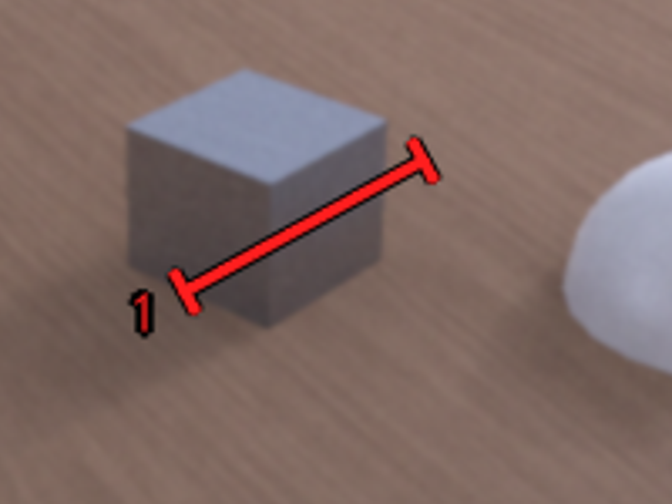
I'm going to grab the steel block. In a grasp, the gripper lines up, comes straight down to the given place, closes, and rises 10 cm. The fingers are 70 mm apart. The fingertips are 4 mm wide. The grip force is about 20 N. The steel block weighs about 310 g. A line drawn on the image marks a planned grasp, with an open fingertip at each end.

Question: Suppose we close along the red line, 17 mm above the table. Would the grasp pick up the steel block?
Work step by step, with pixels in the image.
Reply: Open fingertips: [184, 291] and [423, 160]
Way in: clear.
The fingers overlap it by 14 mm from their tips.
Width at the pads: 34 mm
Once gripped, the pads press on it head-on.
Weight: about 310 g
Center of mass: [256, 194], 18 mm horizontally from the middle of where it's gripped
The pads can hold that.
Answer: Yes.
